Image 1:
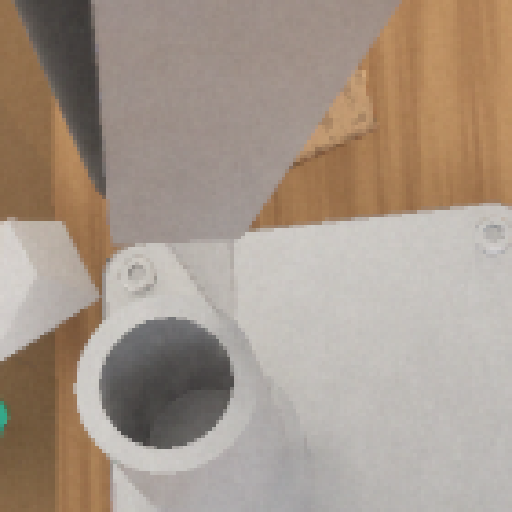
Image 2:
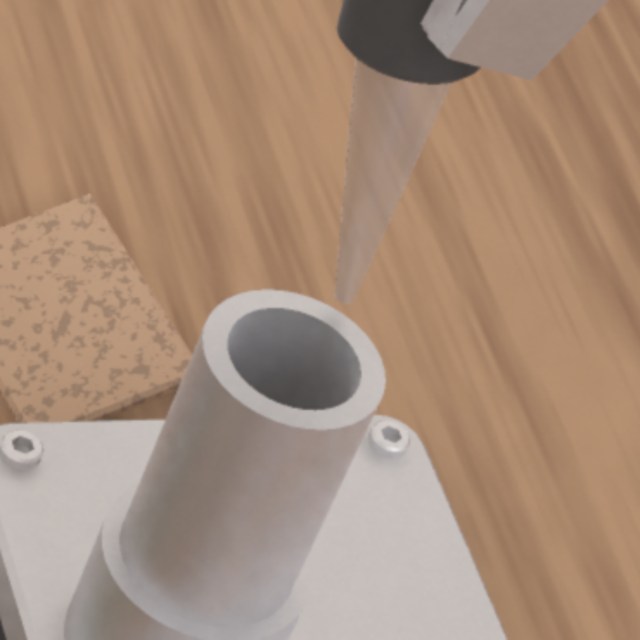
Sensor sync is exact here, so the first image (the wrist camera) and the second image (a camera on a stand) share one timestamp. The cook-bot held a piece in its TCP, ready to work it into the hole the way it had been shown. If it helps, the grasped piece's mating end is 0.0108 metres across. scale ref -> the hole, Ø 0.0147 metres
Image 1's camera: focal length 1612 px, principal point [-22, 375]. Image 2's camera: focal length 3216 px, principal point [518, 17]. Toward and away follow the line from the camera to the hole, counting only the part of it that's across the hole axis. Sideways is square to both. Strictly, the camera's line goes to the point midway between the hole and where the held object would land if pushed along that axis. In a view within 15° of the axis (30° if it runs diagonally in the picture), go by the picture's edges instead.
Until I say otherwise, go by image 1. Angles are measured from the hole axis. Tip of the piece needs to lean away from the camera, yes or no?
Yes
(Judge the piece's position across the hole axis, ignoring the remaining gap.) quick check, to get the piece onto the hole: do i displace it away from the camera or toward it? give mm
toward the camera, 3.2 mm
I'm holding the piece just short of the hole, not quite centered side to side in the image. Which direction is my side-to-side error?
Rightward.
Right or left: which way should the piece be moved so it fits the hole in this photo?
left
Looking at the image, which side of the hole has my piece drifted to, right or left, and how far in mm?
Right, 9.3 mm
